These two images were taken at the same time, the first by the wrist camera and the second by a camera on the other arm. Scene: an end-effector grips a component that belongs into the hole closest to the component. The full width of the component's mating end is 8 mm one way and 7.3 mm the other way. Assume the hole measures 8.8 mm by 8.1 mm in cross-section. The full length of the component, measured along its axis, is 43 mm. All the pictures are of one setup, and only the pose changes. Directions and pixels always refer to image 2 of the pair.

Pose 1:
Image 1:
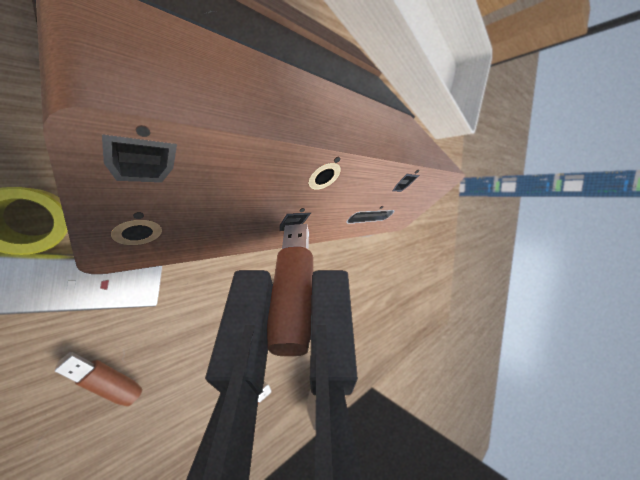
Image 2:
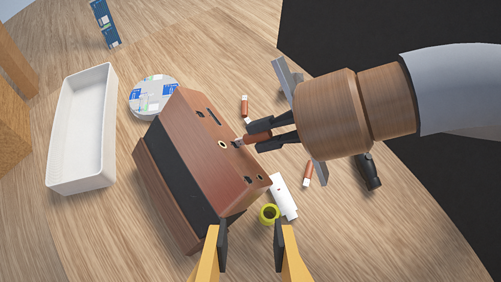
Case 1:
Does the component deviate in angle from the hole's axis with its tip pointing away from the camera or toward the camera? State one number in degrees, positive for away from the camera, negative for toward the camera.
17

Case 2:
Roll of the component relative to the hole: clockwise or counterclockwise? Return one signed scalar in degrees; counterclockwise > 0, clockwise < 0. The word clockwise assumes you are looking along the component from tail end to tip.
36

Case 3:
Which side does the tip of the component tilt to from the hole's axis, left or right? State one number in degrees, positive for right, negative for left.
-27

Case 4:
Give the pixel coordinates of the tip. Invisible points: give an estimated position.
(236,141)

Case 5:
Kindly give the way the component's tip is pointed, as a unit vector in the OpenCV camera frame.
[-0.82, 0.22, 0.53]

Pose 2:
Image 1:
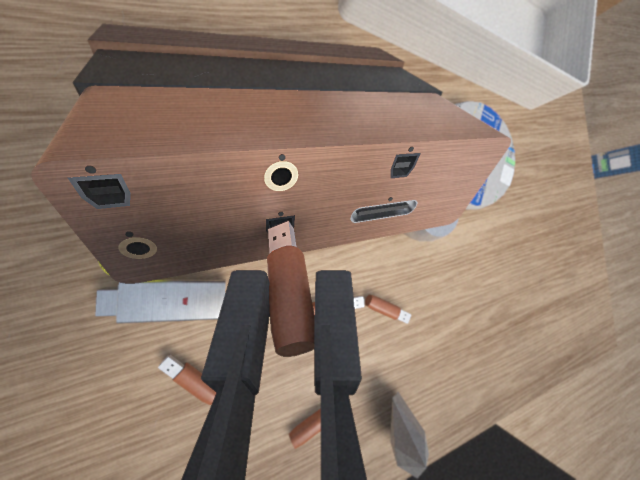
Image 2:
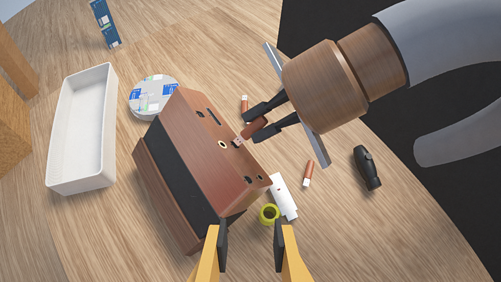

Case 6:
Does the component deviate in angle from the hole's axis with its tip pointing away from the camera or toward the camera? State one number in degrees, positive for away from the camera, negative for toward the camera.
4

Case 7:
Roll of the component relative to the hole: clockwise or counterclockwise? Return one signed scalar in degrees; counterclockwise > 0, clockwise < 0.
28

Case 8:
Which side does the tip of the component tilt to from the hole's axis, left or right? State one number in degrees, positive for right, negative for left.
-9

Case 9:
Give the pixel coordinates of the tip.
(236,142)

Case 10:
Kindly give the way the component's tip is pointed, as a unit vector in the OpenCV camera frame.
[-0.71, 0.57, 0.42]
